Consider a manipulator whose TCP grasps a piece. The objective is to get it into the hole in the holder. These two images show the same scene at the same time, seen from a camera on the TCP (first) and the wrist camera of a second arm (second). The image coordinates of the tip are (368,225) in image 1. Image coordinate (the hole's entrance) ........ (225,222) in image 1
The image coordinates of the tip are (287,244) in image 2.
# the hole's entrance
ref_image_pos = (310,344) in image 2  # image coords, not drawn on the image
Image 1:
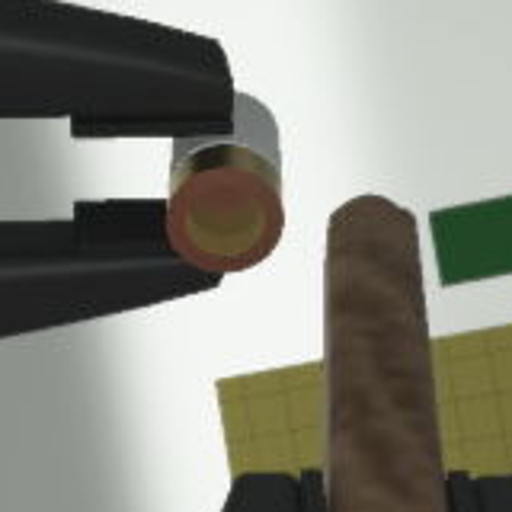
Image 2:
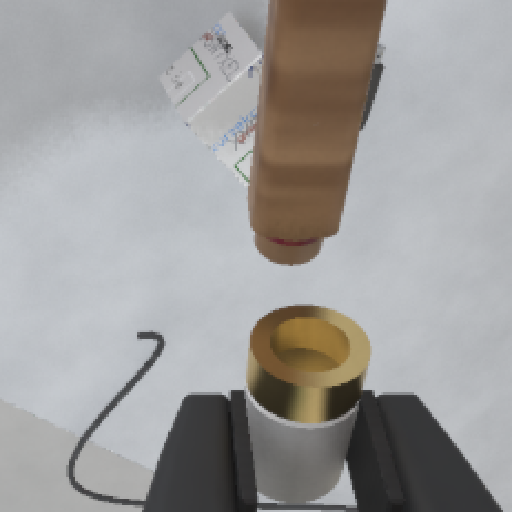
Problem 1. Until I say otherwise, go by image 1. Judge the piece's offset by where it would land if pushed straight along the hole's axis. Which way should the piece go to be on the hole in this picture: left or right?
left
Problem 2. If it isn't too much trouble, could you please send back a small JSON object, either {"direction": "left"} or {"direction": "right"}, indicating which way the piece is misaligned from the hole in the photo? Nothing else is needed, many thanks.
{"direction": "right"}
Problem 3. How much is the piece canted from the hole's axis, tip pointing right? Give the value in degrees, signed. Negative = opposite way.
2.8
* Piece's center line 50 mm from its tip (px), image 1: (381,484)
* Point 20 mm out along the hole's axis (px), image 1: (223,307)
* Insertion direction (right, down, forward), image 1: [0.03, -0.65, 0.76]
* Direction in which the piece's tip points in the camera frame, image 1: [0.08, -0.65, 0.75]
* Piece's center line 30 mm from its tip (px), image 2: (320,35)
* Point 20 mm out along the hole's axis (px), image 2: (333,211)
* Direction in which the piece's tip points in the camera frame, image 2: [-0.01, 0.64, 0.77]
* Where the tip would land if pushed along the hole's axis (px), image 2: (285,255)
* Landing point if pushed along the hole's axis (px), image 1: (367,218)
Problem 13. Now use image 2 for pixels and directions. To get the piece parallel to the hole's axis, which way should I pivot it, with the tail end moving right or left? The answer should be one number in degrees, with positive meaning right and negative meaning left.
-1.0
